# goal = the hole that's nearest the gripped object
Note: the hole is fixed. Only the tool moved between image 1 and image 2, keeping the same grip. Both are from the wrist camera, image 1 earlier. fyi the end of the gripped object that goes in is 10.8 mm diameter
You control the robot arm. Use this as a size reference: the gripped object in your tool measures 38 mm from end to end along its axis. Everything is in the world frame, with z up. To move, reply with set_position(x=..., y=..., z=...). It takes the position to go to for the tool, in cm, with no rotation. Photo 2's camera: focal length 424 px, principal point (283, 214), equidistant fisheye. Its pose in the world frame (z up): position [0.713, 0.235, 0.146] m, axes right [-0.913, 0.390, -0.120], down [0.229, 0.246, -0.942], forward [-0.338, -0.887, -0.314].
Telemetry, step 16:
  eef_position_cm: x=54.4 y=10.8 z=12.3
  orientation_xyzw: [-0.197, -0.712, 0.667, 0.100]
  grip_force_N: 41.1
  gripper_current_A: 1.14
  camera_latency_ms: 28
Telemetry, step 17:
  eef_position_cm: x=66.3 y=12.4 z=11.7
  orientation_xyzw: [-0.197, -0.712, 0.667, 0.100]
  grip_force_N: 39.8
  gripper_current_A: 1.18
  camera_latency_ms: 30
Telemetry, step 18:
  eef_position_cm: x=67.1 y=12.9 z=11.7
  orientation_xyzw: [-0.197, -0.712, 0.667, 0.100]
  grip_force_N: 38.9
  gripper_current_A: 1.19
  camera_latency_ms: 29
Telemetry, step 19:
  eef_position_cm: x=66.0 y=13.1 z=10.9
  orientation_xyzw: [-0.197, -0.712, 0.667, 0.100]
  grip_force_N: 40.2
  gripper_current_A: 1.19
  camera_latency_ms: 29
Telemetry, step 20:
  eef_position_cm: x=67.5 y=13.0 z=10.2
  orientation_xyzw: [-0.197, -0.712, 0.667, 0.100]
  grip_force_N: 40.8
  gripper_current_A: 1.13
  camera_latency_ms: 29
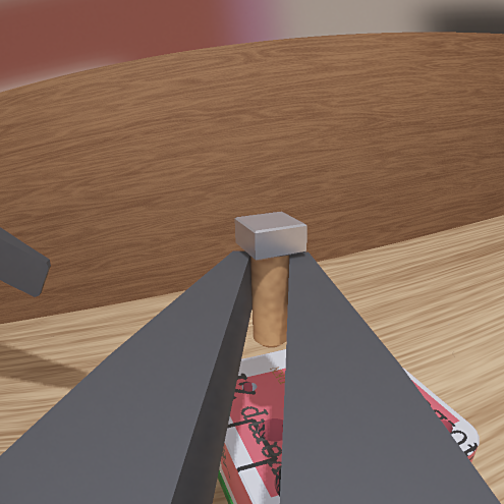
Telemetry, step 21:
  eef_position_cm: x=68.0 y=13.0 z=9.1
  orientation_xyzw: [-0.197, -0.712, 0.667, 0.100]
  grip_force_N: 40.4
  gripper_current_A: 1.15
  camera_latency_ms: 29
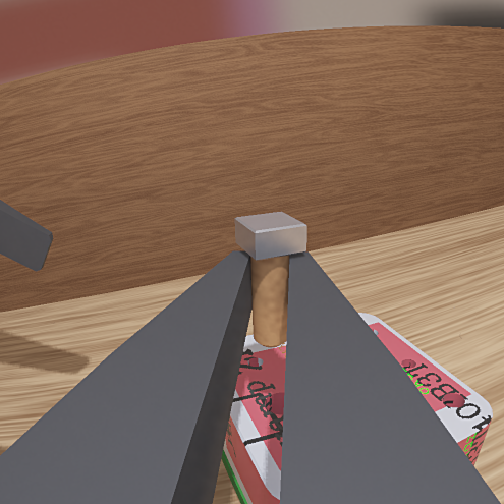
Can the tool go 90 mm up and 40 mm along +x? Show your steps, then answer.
Now at x=68.0 y=13.0 z=9.1
Move by x=4.0 y=0.0 z=9.0
x: 68.0 + 4.0 = 72.0
y: 13.0 + 0.0 = 13.0
z: 9.1 + 9.0 = 18.1
So: set_position(x=72.0, y=13.0, z=18.1)
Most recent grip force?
40.4 N
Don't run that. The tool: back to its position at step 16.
set_position(x=54.4, y=10.8, z=12.3)
